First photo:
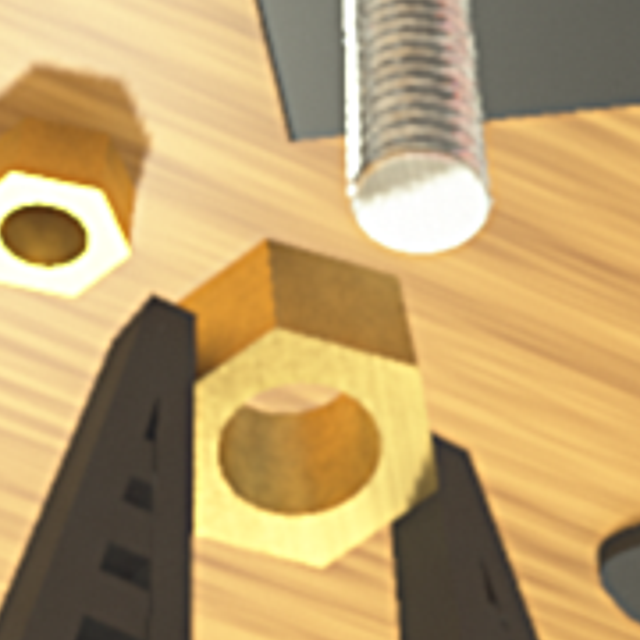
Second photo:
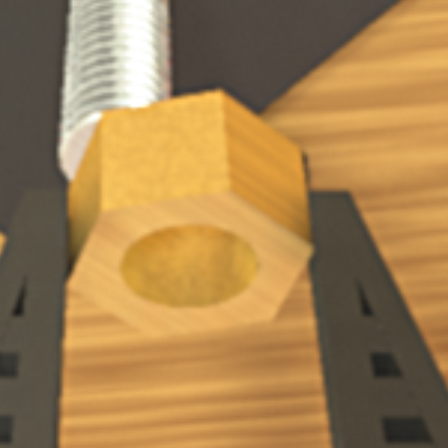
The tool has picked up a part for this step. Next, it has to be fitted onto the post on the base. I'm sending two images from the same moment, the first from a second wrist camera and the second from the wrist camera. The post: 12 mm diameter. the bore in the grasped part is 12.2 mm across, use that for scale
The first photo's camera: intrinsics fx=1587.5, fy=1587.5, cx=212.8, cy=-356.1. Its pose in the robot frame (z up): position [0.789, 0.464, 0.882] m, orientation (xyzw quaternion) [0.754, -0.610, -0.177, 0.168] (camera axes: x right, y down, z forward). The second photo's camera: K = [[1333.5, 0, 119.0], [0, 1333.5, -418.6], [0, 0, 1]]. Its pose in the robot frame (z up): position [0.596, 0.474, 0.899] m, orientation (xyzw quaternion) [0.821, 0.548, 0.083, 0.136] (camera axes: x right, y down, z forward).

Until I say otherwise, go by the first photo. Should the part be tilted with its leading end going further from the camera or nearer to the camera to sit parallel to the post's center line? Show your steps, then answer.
Leading end at (288, 350)
10 mm back along its center line: (299, 448)
If it were straight, that would be at (285, 467)
The difference has a component of 15.8 px nearer to the camera
At about 8.76 px/mm, that's 15.8 / 8.76 = 1.8 mm
Its rear end leans asin(1.8 / 10) = 10° that way, so its leading end points further from the camera
=> nearer
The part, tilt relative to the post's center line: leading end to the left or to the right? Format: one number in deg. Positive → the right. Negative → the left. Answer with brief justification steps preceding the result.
Leading end at (288, 350)
10 mm back along its center line: (299, 448)
If it were straight, that would be at (285, 467)
The difference has a component of 14.8 px to the right
At about 13.59 px/mm, that's 14.8 / 13.59 = 1.1 mm
Its rear end leans asin(1.1 / 10) = 6° that way, so its leading end points to the left
=> -6
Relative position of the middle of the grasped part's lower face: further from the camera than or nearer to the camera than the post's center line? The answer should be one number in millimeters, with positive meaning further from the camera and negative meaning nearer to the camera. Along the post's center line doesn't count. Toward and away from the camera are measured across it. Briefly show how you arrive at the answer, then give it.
The first photo: leading end at (288, 350), post at (420, 205)
The second photo: leading end at (183, 164), post at (115, 158)
Let g be the gap along the axis, d the offset away from the first photo's camera, and s the offset to the right in the first photo
s ≈ -11.1 mm
In the first photo it looks 10.6 mm out along the axis: 0.74 g + 0.68 d + 0.04 s = 10.6
In the second photo it looks 0.4 mm out along the axis: 0.67 g - 0.59 d + 0.46 s = 0.4
Solving: g = 11.5 mm, d = 3.7 mm
=> 3.7
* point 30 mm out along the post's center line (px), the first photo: (444, 552)
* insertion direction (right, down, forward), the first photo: [0.06, -0.47, 0.88]
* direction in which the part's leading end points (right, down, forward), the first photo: [-0.04, -0.30, 0.95]
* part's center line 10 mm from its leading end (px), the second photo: (189, 265)
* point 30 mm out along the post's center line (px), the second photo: (110, 419)
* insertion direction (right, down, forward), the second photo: [0.01, -0.31, 0.95]
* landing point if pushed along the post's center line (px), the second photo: (180, 82)
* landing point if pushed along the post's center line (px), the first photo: (290, 235)
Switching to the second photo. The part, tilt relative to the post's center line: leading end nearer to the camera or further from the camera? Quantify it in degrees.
12 degrees nearer
